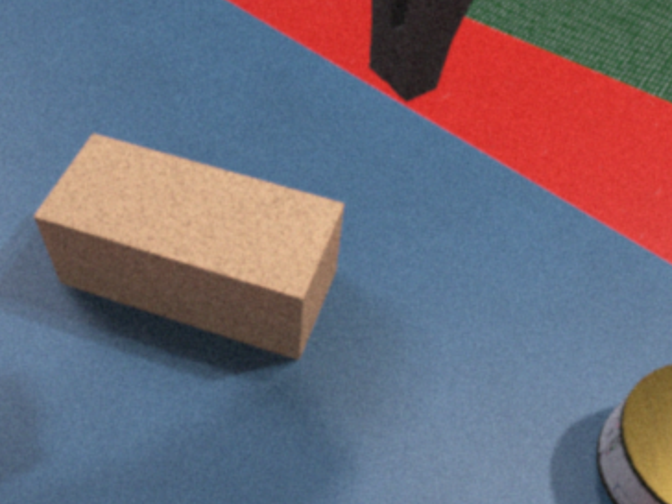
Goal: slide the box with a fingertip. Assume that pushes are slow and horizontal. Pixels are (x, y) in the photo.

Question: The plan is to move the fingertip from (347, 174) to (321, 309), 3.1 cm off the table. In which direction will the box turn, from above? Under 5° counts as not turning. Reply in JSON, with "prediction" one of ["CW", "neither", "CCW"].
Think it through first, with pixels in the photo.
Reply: In the photo, it goes mostly down.
The center of mass is at (194, 245).
The push's line passes right of the center of mass.
Pushing down, right of the center of mass, turns it clockwise.
Answer: {"prediction": "CW"}
